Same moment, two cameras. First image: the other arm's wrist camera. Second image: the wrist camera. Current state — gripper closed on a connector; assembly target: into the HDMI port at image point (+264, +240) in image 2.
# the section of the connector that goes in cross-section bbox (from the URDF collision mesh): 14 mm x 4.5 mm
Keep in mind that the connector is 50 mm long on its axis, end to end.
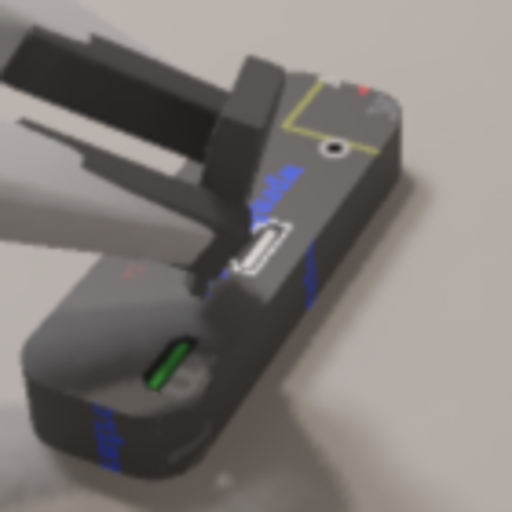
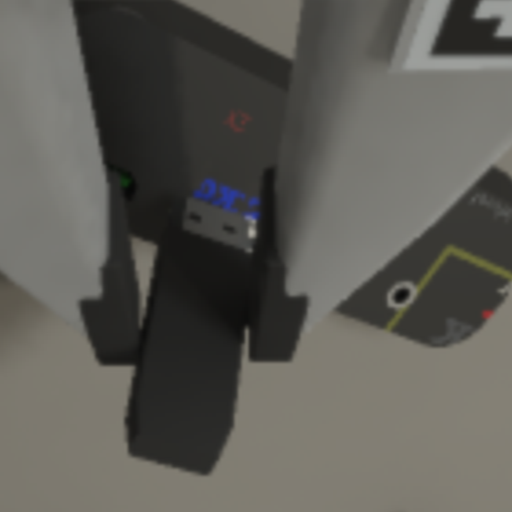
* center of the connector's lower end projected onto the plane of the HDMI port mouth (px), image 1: (205, 287)
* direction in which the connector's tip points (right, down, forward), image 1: [-0.25, 0.57, 0.78]
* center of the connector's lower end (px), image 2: (211, 214)
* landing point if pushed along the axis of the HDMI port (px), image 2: (206, 197)
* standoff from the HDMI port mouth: 0.52 cm
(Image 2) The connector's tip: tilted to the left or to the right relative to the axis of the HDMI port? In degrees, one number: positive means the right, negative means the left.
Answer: 20
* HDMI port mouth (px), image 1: (258, 245)
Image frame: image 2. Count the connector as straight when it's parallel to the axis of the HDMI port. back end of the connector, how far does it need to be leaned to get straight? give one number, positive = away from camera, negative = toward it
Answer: -6°
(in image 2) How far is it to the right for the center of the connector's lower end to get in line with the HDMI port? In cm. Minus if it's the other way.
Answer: 0.75
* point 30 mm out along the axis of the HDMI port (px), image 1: (253, 113)
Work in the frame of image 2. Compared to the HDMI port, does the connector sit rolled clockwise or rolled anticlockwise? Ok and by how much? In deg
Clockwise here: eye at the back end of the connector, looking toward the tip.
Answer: 11 deg anticlockwise
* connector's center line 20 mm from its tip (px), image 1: (222, 201)
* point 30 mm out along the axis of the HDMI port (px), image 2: (301, 343)
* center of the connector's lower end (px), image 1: (204, 265)
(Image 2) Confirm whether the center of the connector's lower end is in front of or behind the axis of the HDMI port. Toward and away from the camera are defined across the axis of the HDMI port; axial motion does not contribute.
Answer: in front
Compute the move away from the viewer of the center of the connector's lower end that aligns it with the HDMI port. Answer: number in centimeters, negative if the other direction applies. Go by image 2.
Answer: 1.27
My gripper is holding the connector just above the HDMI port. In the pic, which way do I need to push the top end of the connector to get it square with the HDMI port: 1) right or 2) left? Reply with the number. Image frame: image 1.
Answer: 2
